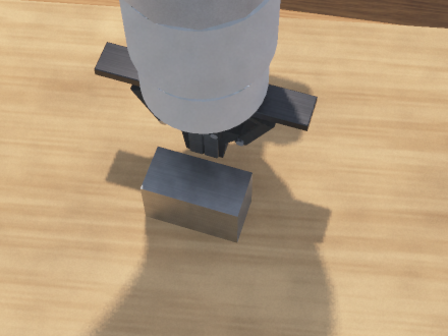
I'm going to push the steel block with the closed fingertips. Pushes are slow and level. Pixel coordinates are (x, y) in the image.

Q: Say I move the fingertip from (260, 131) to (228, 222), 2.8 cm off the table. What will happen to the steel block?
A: It slides, and turns clockwise by about 55° (seen from above).
